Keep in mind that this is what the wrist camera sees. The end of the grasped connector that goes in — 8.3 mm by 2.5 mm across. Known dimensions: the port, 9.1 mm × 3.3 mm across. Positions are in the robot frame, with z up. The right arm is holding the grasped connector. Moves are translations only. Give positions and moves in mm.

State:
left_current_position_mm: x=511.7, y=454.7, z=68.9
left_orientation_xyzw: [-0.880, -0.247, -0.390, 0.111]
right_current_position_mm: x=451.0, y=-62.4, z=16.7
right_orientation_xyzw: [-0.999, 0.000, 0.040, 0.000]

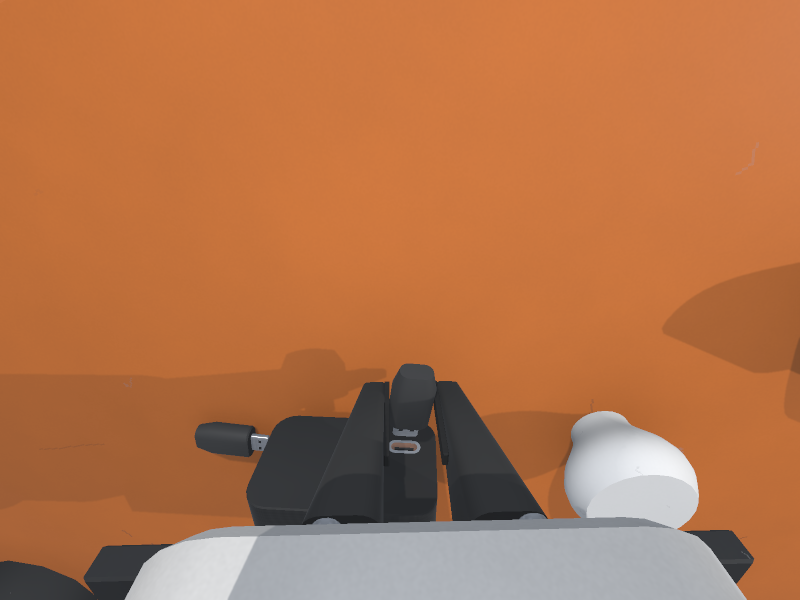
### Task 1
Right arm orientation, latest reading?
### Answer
[-0.999, 0.000, 0.040, 0.000]
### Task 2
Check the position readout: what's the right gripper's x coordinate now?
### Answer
451.0
